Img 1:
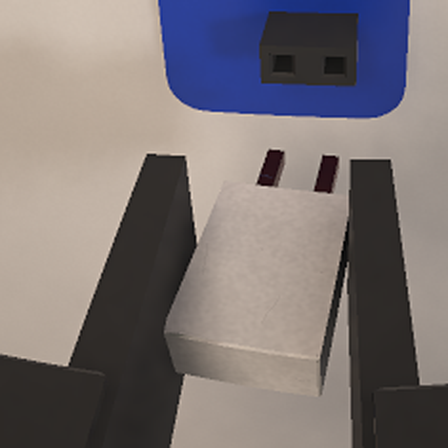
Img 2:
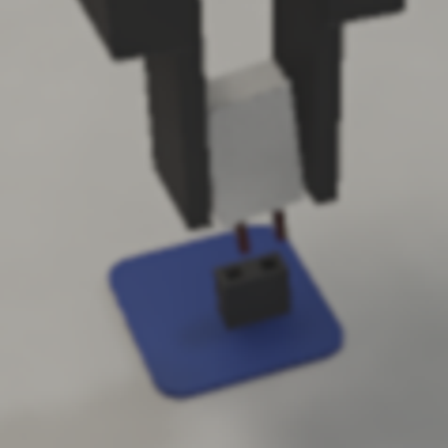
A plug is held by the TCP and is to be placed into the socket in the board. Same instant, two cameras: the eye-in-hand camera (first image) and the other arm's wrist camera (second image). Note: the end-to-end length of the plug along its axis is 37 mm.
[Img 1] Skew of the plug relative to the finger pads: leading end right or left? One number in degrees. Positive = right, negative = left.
+9
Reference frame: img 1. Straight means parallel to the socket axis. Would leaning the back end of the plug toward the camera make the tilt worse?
No
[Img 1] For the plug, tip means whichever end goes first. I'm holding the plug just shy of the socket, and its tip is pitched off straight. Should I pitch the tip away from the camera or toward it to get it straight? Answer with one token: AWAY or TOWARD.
AWAY
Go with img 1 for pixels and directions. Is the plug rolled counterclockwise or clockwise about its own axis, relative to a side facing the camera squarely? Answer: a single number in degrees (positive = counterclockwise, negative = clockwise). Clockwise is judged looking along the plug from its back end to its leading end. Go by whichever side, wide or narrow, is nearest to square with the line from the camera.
+13
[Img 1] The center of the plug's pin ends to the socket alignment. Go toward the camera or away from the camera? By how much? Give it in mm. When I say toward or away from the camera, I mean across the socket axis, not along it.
Toward, 9 mm
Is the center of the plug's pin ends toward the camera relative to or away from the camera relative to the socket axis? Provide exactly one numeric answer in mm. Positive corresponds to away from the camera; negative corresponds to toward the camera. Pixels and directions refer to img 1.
+9
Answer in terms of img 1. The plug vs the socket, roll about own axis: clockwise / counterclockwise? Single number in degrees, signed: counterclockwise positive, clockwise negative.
0
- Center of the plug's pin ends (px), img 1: x=303, y=158
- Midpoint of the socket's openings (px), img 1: x=307, y=66
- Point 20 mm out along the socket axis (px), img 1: x=295, y=143
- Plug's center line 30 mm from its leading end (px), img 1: x=256, y=320
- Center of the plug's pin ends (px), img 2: x=263, y=244
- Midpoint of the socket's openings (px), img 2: x=251, y=268
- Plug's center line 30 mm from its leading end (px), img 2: x=241, y=118
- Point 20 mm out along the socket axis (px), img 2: x=244, y=187
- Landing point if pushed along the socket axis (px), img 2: x=266, y=292
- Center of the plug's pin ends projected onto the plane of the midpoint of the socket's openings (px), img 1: x=310, y=112
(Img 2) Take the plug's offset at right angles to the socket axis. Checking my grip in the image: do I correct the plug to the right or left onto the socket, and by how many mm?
Left, 3 mm
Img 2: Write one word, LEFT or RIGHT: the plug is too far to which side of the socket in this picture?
RIGHT
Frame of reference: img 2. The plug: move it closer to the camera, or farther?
Farther
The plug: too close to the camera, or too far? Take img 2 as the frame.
Too close
